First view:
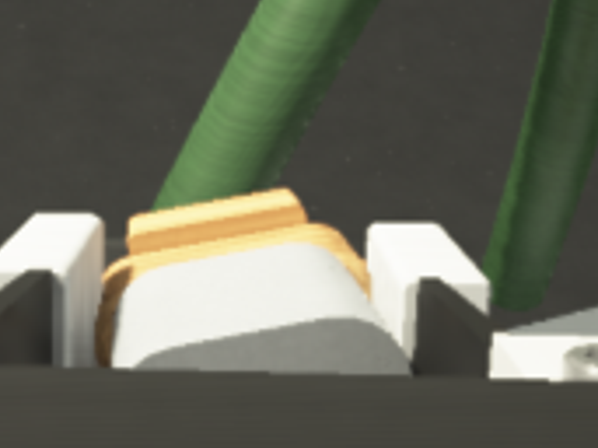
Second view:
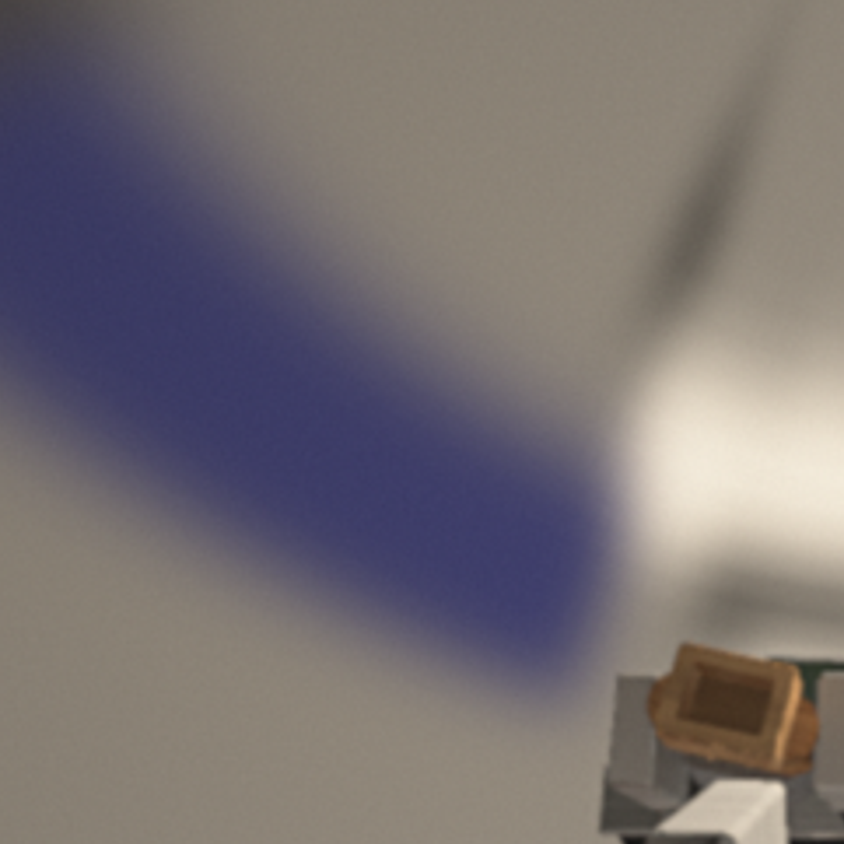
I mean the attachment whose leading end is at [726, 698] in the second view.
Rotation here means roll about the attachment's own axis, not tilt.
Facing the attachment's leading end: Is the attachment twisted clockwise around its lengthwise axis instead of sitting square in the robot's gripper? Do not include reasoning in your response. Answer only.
yes
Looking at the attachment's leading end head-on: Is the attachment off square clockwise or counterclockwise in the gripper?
clockwise
